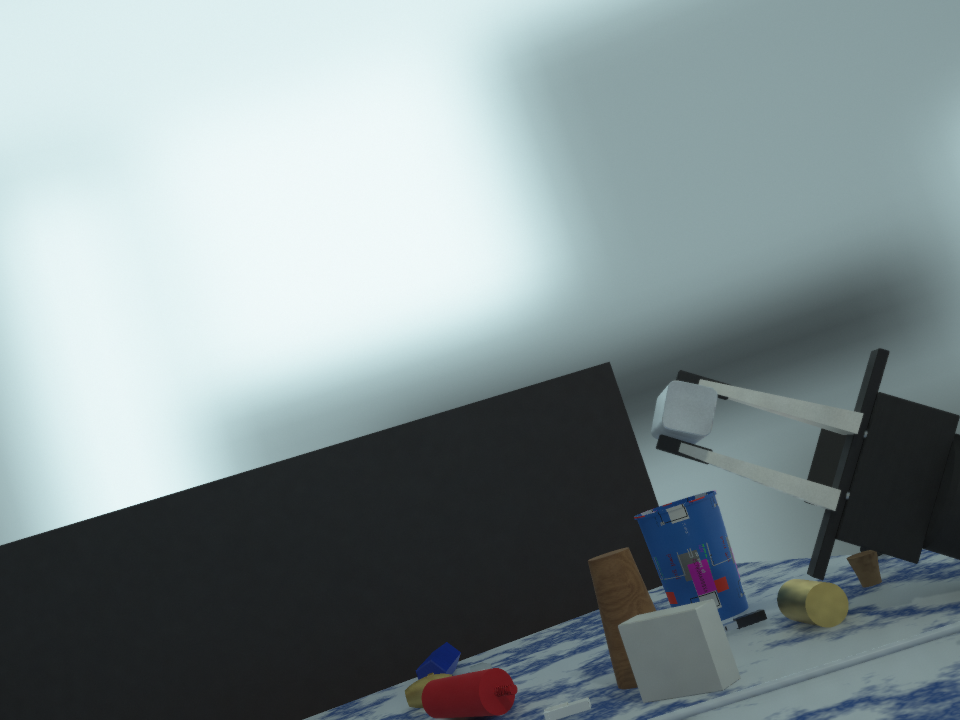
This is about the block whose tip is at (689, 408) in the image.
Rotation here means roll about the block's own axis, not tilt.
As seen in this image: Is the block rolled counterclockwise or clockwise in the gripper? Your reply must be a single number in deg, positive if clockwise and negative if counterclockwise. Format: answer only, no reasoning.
-5
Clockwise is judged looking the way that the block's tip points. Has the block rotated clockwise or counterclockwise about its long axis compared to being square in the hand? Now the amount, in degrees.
5° clockwise
